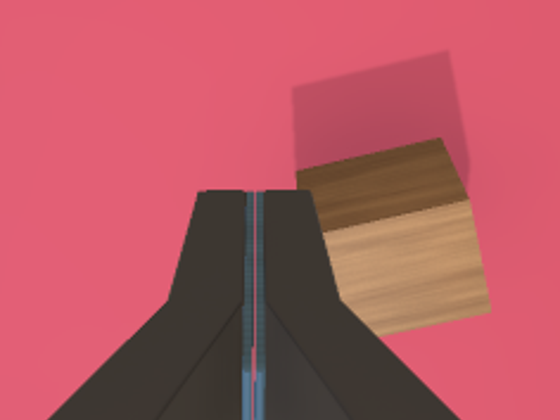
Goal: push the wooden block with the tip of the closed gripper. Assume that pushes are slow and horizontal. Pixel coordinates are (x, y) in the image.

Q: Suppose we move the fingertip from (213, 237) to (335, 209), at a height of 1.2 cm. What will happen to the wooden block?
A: It slides, and turns clockwise by about 15° (seen from above).
